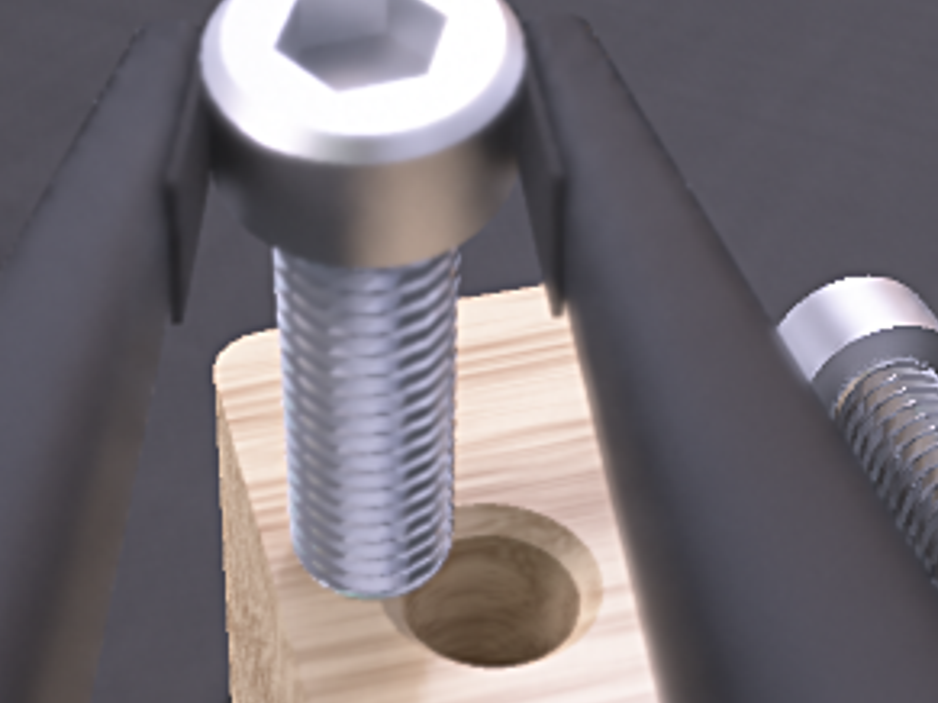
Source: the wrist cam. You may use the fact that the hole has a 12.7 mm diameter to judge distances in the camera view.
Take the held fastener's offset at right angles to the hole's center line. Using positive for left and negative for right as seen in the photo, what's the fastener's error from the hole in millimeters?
+8.4 mm
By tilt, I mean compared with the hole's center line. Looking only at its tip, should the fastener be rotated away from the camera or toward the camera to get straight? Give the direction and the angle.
Toward the camera, 14°
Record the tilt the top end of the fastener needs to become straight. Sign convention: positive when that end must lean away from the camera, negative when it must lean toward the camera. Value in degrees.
14°
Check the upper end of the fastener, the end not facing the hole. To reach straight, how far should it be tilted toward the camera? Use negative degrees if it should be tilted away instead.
-14°
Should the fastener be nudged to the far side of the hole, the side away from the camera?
No
